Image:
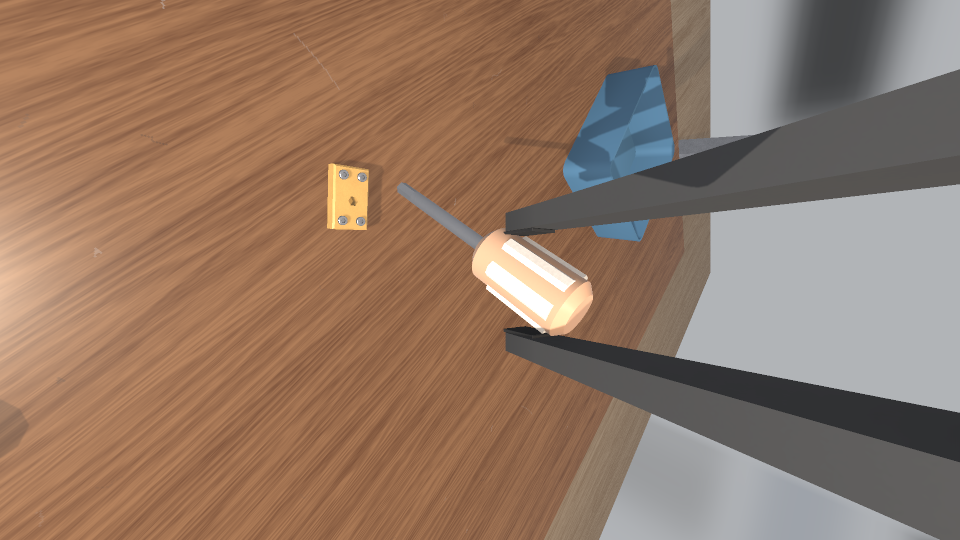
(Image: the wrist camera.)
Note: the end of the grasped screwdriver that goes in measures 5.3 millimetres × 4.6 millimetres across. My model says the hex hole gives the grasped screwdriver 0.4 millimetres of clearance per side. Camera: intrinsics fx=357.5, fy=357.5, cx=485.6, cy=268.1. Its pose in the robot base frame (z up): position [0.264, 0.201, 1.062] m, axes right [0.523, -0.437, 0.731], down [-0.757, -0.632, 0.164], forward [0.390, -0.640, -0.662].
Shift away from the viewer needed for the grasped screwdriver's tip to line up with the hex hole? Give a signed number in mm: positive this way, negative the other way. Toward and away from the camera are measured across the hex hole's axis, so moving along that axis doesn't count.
16.6
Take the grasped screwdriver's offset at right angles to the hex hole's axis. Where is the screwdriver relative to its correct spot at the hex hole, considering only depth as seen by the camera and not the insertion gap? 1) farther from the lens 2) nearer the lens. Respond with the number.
2
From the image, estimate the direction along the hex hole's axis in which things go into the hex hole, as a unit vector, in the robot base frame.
[0.00, 0.00, -1.00]
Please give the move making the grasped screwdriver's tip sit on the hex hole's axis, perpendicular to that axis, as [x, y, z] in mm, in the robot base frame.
[6.1, -17.5, 0.0]
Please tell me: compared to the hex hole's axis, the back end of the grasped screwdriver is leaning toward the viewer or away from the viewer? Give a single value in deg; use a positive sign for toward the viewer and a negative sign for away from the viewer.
-5
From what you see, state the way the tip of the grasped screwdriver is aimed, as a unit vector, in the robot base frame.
[0.22, 0.33, -0.92]
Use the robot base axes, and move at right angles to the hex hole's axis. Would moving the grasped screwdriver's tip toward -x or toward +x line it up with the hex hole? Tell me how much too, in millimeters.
6.1 mm +x
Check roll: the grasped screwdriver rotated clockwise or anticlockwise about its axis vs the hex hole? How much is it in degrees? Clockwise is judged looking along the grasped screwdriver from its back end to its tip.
Unclear from this view: somewhere between 22° clockwise and 6° anticlockwise. I'd look again from closer, or from another side.
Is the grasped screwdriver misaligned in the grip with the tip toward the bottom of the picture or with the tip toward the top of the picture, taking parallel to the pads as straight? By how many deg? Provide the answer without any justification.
32° up
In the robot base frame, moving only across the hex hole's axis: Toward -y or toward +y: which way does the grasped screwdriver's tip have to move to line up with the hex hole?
-y
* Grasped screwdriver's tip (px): (401, 187)
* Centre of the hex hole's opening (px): (353, 201)
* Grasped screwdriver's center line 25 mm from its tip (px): (438, 213)
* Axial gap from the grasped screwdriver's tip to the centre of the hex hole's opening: 75.7 mm
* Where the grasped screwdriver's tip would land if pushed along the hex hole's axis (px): (325, 185)
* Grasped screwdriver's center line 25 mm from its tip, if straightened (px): (438, 188)
